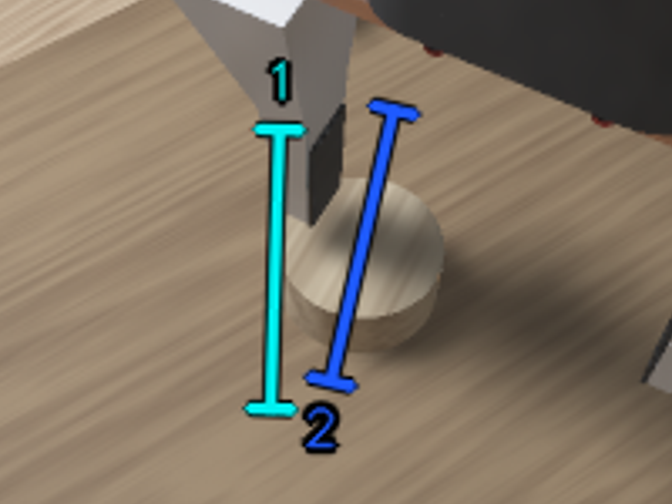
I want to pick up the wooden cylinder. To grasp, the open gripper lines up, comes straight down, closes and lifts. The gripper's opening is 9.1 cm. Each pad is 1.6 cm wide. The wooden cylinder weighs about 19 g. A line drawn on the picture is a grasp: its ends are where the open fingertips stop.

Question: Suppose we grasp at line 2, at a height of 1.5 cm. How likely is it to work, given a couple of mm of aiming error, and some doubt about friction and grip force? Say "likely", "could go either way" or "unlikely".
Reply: likely
